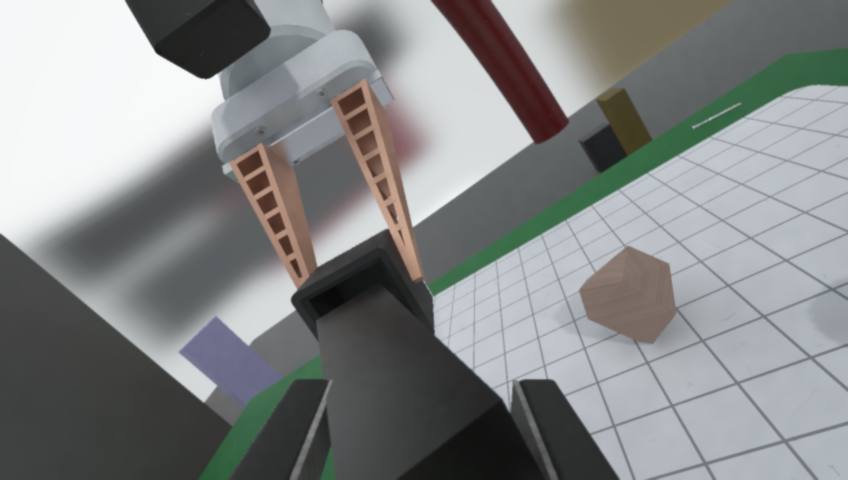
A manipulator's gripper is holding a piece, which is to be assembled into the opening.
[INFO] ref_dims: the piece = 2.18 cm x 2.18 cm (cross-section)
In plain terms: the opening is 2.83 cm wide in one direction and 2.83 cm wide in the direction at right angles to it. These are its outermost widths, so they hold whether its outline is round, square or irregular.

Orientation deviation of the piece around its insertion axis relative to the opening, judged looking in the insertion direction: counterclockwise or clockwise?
clockwise
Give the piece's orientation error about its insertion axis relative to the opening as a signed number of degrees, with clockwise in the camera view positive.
2°
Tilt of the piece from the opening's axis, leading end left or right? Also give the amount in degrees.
Left, 14 degrees
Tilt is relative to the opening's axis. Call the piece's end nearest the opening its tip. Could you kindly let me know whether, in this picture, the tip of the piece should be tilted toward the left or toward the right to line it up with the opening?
The tip should be tilted toward the right.
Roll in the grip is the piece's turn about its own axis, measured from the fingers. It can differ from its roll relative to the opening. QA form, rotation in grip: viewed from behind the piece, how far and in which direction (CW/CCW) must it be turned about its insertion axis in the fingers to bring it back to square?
29° CW
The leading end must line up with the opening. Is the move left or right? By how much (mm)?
Left, 1.9 mm
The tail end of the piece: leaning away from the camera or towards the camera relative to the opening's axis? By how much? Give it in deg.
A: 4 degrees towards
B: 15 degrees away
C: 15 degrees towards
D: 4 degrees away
C
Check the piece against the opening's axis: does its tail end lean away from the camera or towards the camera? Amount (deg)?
Towards, 15 degrees
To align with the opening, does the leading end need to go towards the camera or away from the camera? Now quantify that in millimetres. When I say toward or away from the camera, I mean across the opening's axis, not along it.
Away, 1.9 mm
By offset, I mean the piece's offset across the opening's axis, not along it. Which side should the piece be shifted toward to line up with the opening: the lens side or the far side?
the far side
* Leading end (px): [365, 329]
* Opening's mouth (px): [363, 317]
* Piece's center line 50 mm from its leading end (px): [408, 411]
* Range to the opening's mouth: 13.2 cm
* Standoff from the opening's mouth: 11.6 mm
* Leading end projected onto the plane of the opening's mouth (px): [370, 313]
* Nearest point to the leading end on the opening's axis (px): [357, 333]
